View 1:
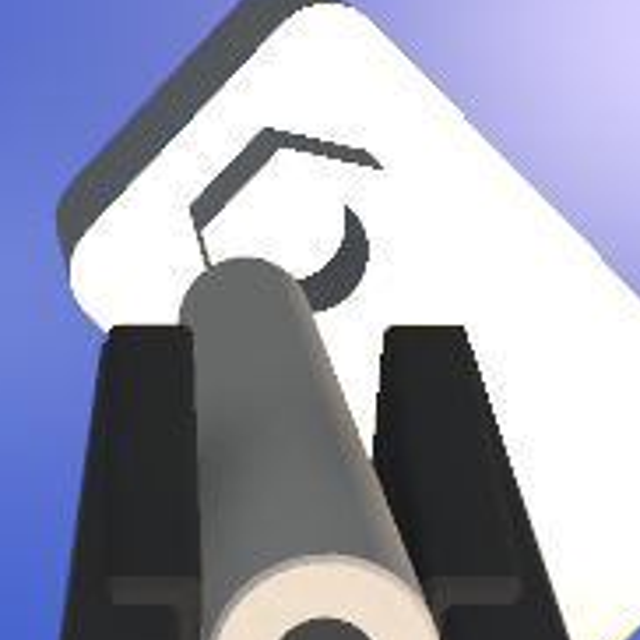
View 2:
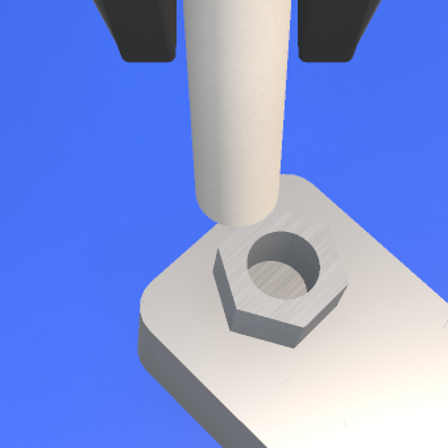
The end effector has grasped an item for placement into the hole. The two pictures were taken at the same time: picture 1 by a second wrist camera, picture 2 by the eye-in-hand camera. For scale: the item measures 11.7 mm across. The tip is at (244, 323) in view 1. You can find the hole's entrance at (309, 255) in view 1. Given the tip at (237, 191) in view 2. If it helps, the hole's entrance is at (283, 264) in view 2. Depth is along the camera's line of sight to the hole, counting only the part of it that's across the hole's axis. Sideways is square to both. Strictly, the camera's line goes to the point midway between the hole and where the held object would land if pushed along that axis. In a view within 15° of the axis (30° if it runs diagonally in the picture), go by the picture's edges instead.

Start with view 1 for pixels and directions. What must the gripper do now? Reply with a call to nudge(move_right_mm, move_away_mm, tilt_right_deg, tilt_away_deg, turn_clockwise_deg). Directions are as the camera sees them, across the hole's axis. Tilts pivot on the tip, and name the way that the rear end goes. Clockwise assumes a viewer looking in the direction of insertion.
nudge(8.3, 5.8, 3, 8, 0)
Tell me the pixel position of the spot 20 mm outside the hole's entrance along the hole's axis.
(349, 313)
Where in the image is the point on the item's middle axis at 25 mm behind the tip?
(259, 390)
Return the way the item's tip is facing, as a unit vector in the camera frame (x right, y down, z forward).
[0.00, -0.30, 0.95]
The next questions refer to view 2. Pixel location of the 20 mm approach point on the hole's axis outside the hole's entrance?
(304, 209)
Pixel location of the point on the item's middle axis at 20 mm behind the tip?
(237, 103)
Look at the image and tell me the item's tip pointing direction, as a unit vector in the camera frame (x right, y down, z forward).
[0.00, 0.55, 0.84]
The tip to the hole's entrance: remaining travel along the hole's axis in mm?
23.7 mm
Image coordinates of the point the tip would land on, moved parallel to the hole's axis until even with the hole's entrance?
(221, 259)
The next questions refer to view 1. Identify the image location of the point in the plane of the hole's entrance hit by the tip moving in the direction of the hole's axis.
(207, 252)
